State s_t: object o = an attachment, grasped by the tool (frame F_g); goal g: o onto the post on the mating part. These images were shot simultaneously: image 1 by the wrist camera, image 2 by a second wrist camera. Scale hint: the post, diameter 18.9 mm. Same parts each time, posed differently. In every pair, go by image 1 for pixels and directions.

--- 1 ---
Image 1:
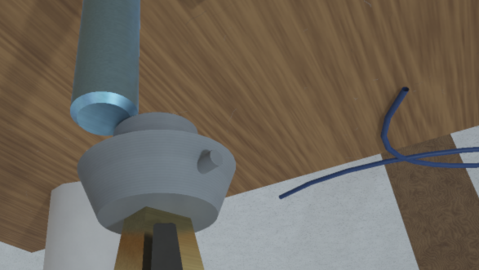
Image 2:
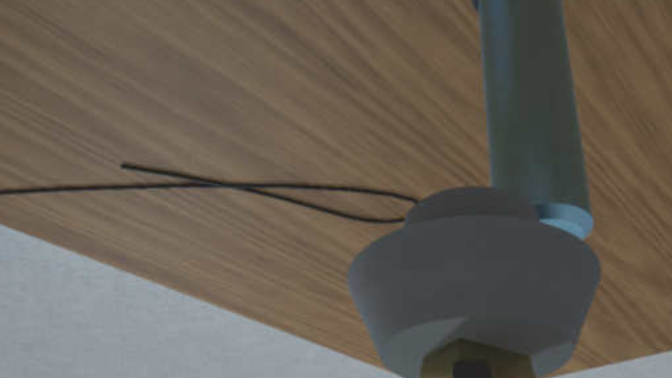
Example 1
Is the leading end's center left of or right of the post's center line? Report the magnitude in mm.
right, 14.6 mm
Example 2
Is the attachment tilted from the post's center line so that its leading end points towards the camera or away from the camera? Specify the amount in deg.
towards, 2.1 degrees
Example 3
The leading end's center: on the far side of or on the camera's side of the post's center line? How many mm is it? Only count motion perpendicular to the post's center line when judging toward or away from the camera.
far side, 6.2 mm
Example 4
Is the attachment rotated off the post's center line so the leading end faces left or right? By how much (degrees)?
left, 1.0 degrees
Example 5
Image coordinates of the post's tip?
(104, 120)

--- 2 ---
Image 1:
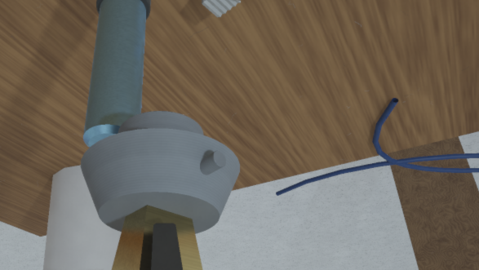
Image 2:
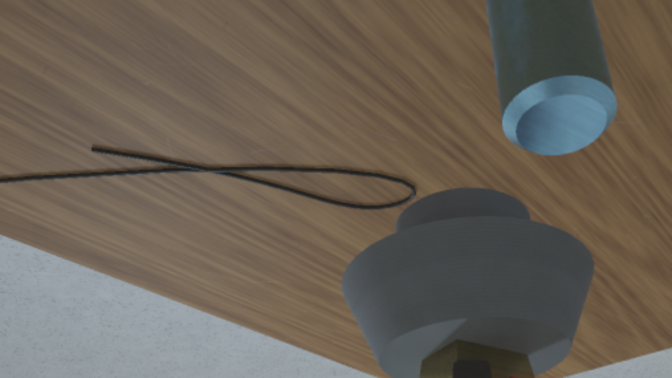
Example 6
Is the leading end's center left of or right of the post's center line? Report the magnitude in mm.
right, 15.2 mm
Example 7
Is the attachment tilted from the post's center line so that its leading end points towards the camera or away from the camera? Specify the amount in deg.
0.0 degrees
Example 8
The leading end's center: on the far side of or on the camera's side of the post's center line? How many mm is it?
camera's side, 18.8 mm
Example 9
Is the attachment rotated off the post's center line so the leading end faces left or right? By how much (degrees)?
0.0 degrees
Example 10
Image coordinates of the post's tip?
(111, 145)
